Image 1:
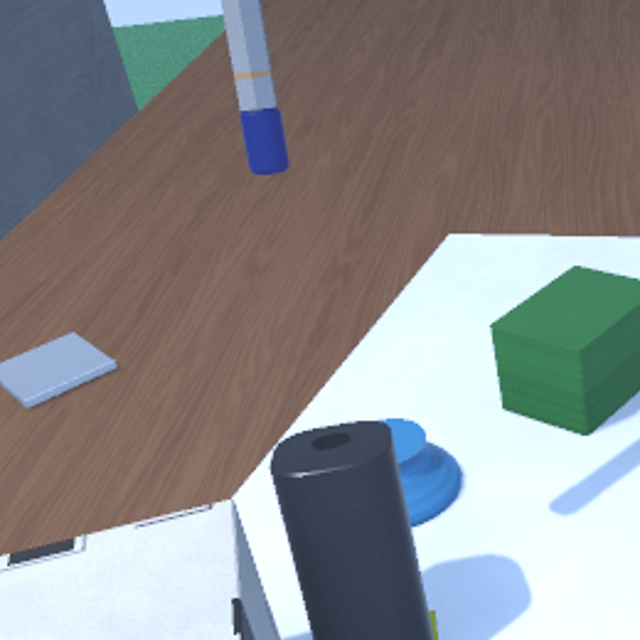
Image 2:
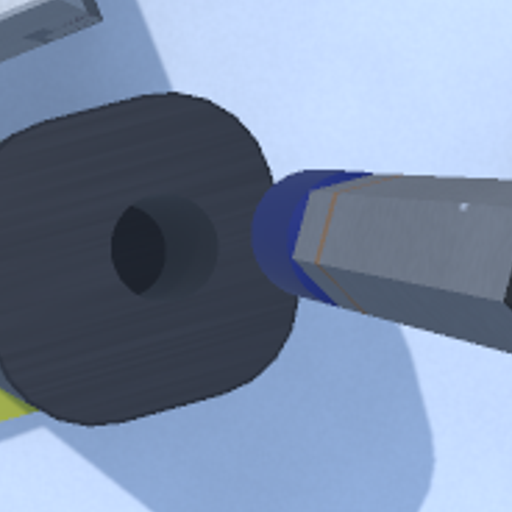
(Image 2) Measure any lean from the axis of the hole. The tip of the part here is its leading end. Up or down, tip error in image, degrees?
Up 3°

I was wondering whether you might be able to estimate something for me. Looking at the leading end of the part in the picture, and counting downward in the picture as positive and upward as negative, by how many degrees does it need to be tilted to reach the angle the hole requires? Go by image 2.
+3°

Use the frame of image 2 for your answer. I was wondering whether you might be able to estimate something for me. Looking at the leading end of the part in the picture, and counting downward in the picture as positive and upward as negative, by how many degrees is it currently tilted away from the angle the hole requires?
-3°

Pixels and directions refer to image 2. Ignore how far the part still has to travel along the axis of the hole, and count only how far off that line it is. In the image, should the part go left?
Yes
